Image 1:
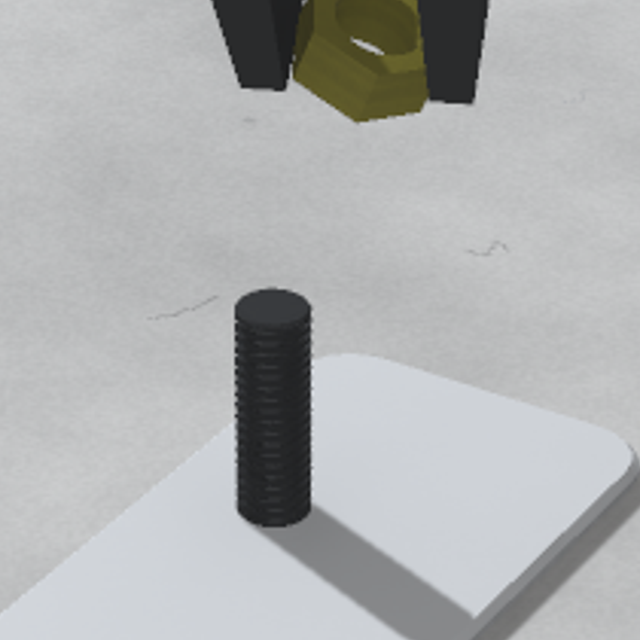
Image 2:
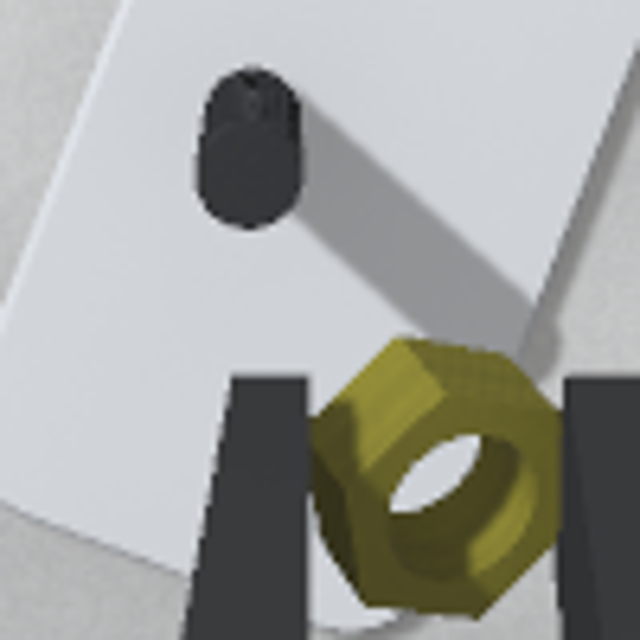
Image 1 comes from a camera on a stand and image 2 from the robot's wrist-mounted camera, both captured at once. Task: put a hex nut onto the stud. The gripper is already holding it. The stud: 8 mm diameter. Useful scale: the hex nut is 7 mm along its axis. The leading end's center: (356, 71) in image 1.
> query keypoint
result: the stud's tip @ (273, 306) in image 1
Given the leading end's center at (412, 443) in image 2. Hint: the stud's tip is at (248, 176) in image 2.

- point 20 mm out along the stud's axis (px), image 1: (272, 127)
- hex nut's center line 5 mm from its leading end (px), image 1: (372, 35)
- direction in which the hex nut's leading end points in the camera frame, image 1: [-0.26, 0.76, 0.60]
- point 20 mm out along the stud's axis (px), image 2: (243, 244)
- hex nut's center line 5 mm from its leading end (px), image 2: (448, 490)
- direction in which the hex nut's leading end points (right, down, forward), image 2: [-0.36, -0.25, 0.90]
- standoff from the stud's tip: 31.3 mm
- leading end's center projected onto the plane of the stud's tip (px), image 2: (386, 298)
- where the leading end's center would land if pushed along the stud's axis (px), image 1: (355, 358)
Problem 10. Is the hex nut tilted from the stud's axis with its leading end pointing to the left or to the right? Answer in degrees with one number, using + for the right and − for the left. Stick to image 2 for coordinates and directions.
-20
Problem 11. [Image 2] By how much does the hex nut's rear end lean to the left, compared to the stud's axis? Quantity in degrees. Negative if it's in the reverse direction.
-20
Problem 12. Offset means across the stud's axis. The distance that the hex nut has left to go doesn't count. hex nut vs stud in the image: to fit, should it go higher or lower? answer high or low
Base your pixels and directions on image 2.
high
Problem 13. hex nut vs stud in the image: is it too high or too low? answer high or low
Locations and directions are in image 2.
low
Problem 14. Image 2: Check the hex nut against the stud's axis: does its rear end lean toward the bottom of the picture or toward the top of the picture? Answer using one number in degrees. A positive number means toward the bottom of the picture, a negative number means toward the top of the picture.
13
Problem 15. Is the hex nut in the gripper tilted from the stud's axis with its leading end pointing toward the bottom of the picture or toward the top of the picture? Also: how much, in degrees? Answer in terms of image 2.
13° up
